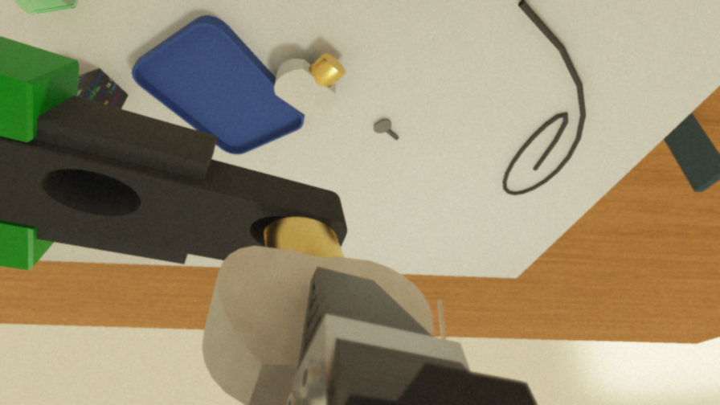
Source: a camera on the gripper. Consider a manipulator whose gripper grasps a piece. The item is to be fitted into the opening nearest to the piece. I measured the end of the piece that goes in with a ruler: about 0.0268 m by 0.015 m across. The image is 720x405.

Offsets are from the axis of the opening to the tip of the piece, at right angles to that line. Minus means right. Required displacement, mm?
4.8 mm

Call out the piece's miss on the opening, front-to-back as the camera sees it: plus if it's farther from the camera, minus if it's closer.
-2.7 mm

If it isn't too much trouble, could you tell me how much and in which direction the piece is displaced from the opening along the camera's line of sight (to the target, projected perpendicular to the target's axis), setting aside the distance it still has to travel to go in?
2.7 mm toward the camera

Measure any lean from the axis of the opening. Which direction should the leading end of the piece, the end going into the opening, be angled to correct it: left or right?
right

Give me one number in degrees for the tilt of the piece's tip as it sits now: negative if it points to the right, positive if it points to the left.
+6°

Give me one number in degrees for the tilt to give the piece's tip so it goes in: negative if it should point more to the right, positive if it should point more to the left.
-6°
